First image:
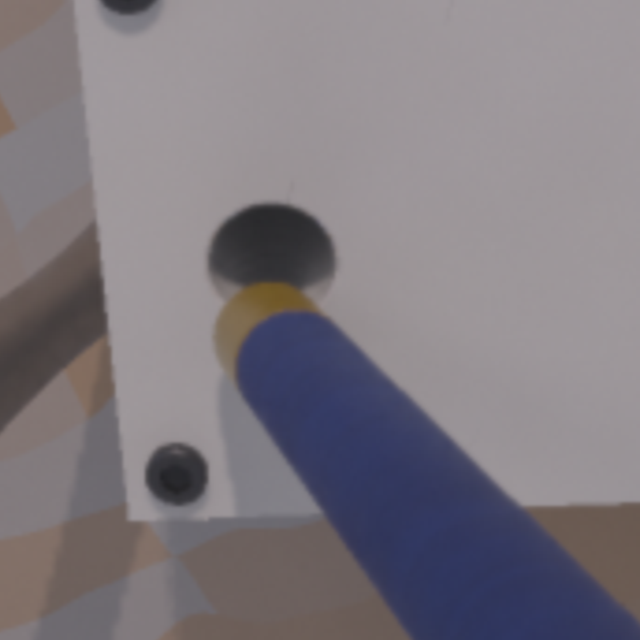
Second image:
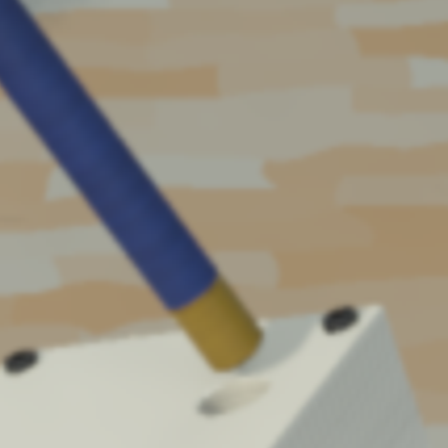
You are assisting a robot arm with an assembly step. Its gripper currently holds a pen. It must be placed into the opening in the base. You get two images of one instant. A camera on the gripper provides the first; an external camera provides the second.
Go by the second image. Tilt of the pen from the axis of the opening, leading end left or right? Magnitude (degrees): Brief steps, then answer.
Leading end at (240, 354)
50 mm back along its center line: (69, 123)
If it were straight, that would be at (142, 82)
The difference has a component of 82.6 px left
At about 6.24 px/mm, that's 82.6 / 6.24 = 13.2 mm
Its tail end leans asin(13.2 / 50) = 15° that way, so its leading end points right
So: Right, 15 deg

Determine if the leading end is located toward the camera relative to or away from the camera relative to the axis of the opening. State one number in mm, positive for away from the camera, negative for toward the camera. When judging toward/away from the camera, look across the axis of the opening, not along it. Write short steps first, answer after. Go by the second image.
The second image: leading end at (240, 354), opening at (232, 395)
The first image: leading end at (266, 334), opening at (271, 265)
Let g be the gap along the axis, d the offset away from the second image's camera, and s the offset to the right in the second image
s ≈ 3.6 mm
In the second image it looks 5.9 mm out along the axis: 0.92 g + 0.38 d = 5.9
In the first image it looks 0.2 mm across the axis (right is positive): 0.67 d - 0.74 s = 0.2
Solving: g = 4.6 mm, d = 4.3 mm
So: 4.3
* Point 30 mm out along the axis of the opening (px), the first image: (260, 385)
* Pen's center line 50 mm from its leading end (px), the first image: (383, 473)
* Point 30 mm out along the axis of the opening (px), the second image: (173, 235)
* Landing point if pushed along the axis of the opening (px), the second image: (249, 378)
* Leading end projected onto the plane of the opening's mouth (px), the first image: (268, 317)
